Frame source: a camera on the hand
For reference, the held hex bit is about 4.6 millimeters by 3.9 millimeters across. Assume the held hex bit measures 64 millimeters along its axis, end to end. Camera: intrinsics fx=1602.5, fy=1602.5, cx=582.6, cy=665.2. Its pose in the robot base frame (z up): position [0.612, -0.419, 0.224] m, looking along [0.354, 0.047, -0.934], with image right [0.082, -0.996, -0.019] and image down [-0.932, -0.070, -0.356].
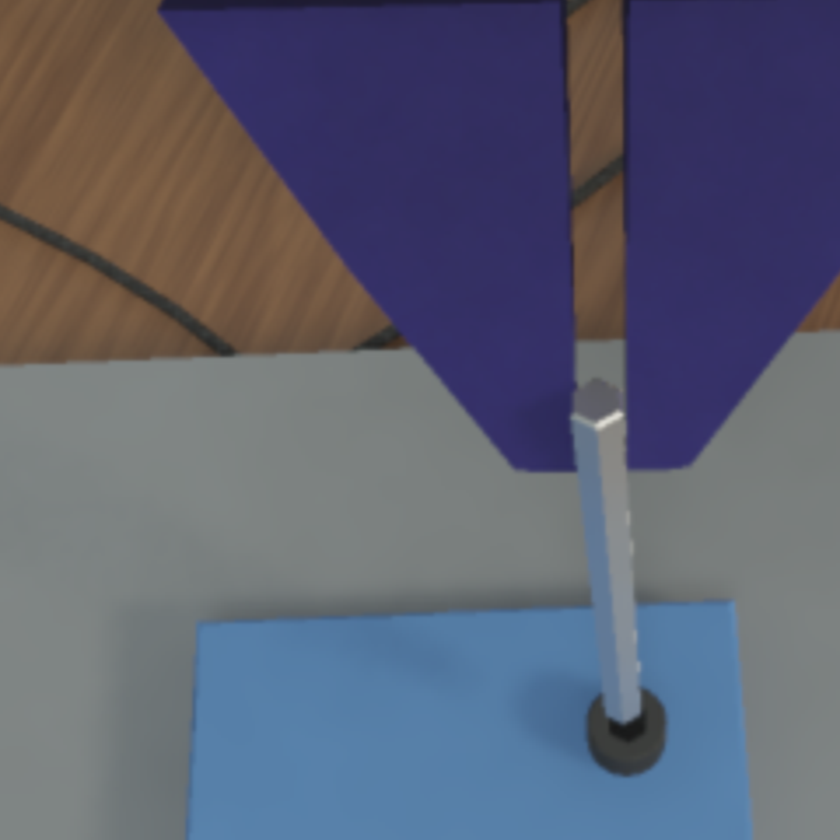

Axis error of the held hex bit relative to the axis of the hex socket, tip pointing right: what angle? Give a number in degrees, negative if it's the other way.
2.1
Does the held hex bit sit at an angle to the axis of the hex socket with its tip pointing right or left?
right
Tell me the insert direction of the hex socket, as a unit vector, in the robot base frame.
[0.00, 0.00, -1.00]
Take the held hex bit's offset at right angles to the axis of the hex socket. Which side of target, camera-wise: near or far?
Near.
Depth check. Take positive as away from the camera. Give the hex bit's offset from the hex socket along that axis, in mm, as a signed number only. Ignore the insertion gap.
-0.7
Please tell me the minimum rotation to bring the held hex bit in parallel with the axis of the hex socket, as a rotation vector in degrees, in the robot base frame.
[2, -2, 0]
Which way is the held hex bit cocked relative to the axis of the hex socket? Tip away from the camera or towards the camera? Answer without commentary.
towards
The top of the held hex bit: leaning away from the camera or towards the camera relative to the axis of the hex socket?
away
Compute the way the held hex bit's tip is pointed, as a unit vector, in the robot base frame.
[-0.03, -0.04, -1.00]
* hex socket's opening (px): x=626, y=721
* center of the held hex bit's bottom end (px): x=622, y=705
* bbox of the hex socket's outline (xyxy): [608, 702, 645, 740]
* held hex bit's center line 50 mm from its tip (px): x=604, y=491
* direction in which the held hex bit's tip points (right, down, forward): [0.05, 0.39, 0.92]
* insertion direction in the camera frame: [0.02, 0.36, 0.93]
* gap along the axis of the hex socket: 7.6 mm
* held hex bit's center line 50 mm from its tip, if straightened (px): x=625, y=508
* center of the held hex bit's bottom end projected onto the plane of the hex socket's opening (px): x=622, y=727
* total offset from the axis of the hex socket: 0.9 mm
